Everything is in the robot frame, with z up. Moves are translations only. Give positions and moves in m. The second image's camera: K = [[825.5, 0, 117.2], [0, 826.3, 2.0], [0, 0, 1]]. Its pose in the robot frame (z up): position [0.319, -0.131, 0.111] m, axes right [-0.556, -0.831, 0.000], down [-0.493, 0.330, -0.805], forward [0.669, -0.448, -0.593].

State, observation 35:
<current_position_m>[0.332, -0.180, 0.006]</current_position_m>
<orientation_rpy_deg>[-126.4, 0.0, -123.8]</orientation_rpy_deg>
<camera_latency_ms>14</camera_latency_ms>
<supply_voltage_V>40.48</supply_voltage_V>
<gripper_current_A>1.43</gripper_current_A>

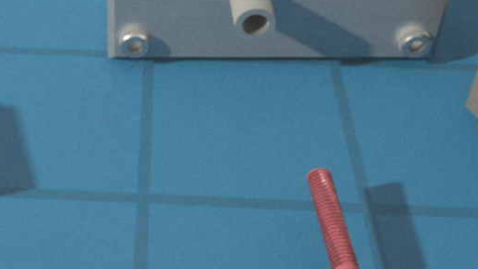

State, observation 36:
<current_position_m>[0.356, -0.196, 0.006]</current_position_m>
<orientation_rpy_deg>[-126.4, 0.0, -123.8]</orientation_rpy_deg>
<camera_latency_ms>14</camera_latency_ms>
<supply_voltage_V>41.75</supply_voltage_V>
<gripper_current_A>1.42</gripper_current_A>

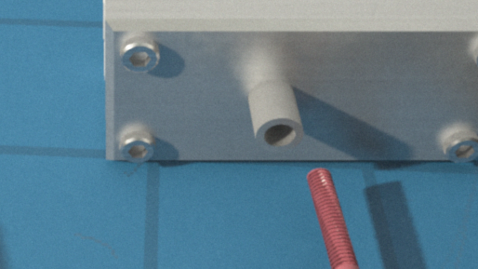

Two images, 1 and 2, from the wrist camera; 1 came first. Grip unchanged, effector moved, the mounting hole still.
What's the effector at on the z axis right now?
0.006 m
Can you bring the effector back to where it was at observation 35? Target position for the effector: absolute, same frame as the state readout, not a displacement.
[0.332, -0.180, 0.006]
